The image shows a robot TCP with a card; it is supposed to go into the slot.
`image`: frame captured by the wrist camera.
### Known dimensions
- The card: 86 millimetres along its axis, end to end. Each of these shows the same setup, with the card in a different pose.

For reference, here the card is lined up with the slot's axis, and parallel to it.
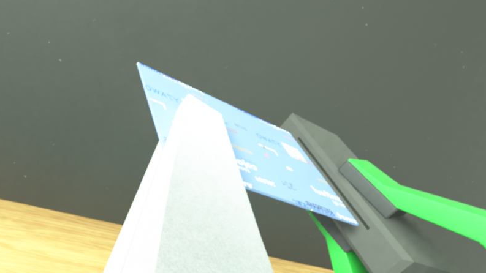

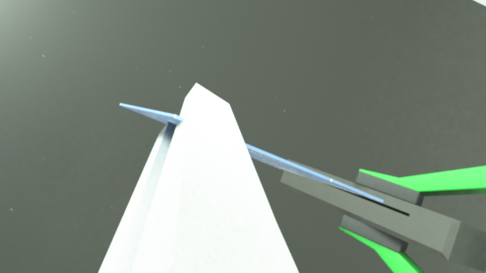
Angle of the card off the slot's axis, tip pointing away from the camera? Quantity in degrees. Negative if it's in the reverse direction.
-8

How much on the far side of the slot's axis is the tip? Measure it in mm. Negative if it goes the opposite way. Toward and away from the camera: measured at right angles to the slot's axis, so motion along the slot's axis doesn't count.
-7.9

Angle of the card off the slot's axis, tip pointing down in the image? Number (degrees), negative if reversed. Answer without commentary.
0

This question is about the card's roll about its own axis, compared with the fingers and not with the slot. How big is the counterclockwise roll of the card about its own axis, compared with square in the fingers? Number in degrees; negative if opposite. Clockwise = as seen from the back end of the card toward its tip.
31

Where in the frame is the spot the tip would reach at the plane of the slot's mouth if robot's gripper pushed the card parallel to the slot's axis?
(365, 198)

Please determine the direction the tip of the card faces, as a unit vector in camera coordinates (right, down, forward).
[0.85, 0.37, 0.38]

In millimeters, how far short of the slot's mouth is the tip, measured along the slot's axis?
32.5 mm

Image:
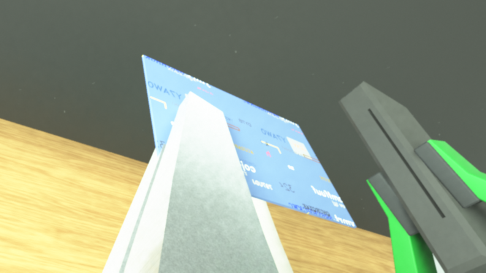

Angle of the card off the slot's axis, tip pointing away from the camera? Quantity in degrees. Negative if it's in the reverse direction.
0

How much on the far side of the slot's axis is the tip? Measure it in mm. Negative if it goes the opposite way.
16.3

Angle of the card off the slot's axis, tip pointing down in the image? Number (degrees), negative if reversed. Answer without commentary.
-1

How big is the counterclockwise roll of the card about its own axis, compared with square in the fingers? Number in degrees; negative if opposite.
-7

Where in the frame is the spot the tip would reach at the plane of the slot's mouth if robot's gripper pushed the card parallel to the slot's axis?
(348, 180)

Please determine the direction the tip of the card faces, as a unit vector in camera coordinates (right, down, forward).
[0.83, 0.34, 0.45]

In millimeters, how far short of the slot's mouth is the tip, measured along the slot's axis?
17.7 mm

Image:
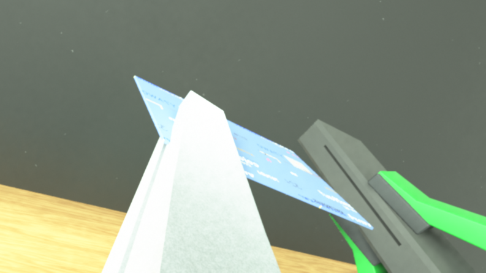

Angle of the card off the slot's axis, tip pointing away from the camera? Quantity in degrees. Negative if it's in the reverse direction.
-6

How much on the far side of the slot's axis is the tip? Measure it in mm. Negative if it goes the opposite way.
1.7

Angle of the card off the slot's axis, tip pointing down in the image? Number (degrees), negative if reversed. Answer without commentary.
2

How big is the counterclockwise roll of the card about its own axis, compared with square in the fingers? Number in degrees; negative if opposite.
11

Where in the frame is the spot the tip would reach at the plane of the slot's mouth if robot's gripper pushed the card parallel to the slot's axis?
(351, 194)

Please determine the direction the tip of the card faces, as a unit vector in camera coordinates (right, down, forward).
[0.84, 0.40, 0.37]

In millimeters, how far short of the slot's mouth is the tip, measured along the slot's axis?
17.4 mm

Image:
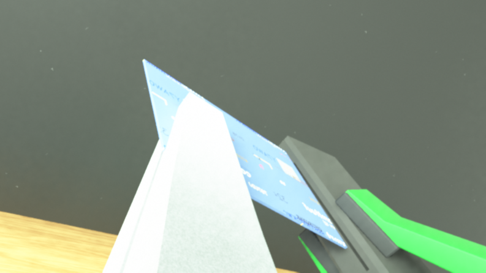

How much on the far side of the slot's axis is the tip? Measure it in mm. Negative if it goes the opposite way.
6.7

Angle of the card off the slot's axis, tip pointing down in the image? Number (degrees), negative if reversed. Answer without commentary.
8

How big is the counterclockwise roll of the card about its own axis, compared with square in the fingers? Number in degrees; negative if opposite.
0

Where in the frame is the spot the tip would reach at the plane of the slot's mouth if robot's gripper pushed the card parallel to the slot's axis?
(314, 194)

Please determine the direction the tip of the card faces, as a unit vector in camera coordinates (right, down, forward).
[0.76, 0.48, 0.44]

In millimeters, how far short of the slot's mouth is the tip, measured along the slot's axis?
2.2 mm

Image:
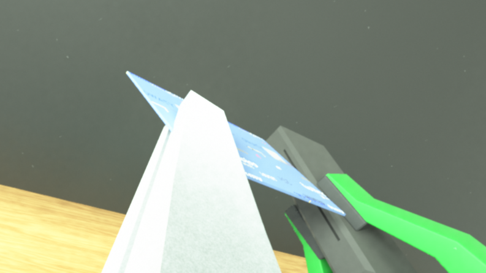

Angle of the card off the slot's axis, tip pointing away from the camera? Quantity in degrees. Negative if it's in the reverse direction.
8

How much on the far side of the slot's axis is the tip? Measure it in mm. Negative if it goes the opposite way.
-3.6

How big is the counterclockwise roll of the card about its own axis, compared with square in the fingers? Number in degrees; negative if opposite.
10

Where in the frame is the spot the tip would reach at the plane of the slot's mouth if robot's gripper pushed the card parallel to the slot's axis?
(318, 180)

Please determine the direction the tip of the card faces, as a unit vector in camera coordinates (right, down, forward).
[0.73, 0.37, 0.58]

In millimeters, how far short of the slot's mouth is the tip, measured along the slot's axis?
13.4 mm

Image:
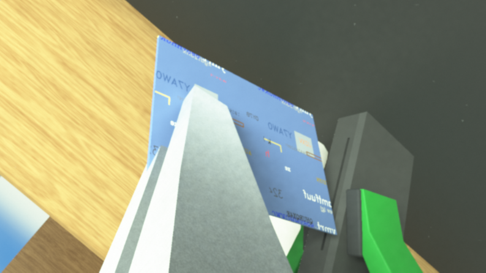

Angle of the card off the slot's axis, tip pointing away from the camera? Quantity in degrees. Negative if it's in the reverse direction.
14

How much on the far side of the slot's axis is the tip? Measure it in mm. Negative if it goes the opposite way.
1.8

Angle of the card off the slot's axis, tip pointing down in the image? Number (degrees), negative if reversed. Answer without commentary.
-12

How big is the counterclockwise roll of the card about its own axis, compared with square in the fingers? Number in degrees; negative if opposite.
-26

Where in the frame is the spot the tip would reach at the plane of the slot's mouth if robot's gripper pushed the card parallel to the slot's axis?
(338, 182)

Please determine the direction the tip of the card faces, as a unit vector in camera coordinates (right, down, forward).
[0.81, 0.36, 0.46]

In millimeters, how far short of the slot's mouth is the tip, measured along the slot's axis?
10.3 mm

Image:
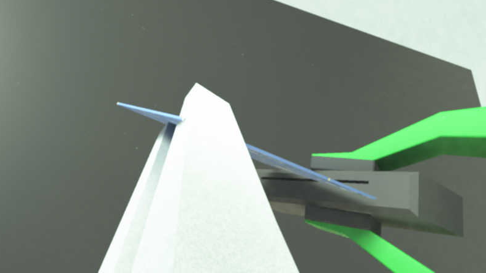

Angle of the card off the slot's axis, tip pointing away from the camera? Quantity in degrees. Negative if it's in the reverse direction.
-4

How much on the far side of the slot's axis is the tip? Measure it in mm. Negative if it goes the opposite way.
-6.4

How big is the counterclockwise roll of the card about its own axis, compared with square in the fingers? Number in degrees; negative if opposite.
32

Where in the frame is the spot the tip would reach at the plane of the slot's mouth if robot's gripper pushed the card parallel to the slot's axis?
(321, 181)

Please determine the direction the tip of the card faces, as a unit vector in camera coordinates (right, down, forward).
[0.82, 0.36, 0.44]

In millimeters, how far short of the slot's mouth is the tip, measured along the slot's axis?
2.8 mm
